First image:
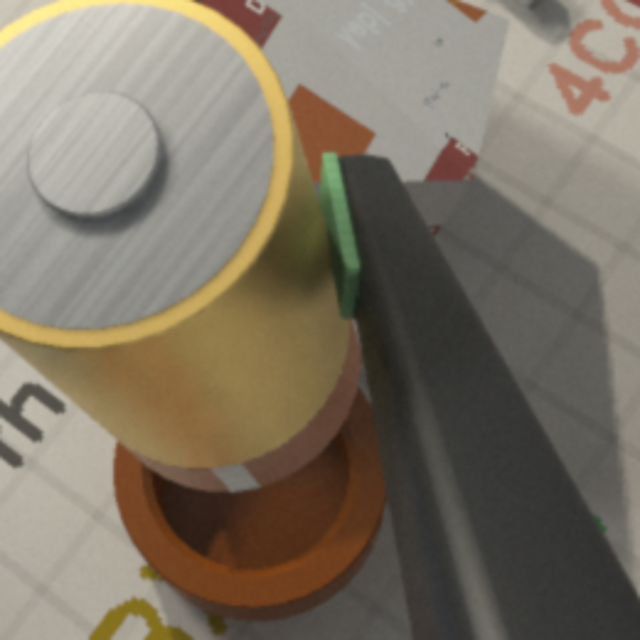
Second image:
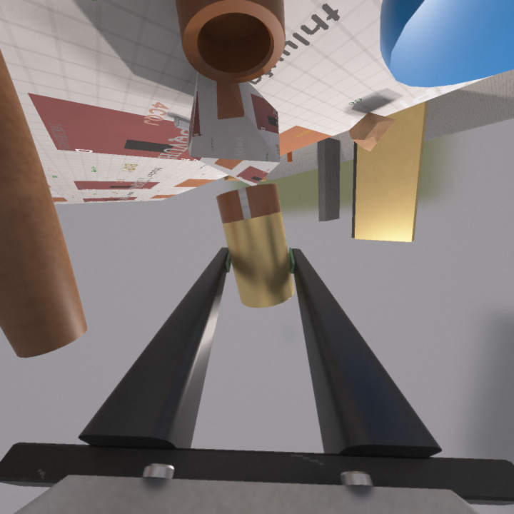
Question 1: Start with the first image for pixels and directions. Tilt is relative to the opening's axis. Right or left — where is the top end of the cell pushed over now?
It is pushed over to the left.

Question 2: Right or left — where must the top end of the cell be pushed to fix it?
It must be pushed to the right.

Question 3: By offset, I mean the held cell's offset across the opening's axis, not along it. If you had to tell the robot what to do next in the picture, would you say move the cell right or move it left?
I'd say move it left.
